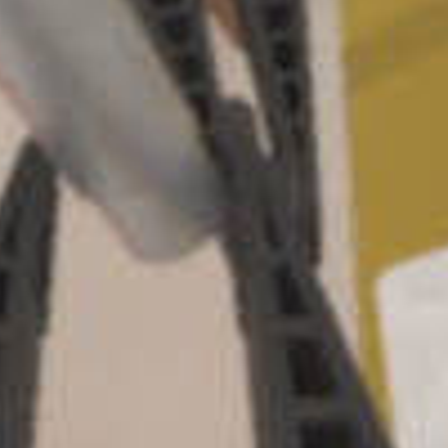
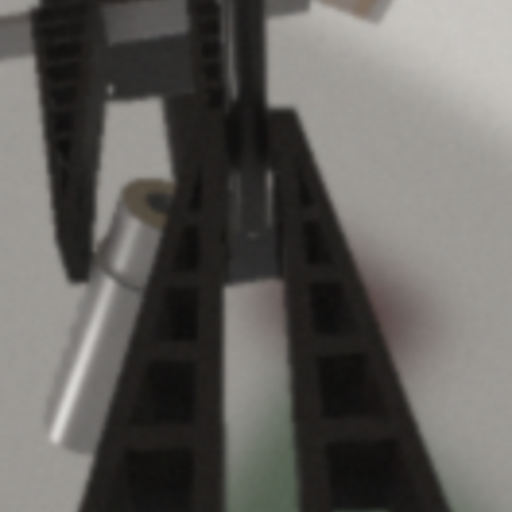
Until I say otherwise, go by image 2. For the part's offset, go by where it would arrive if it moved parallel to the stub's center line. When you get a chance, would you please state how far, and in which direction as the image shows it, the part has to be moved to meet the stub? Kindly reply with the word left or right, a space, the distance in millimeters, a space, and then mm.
right 14.5 mm
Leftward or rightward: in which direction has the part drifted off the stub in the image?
Leftward
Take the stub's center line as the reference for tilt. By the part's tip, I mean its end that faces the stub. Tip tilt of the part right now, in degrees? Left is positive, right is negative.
-21°
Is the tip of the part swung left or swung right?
It's swung right.
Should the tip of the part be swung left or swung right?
It should be swung left.
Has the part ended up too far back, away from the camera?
Yes
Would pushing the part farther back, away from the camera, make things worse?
Yes
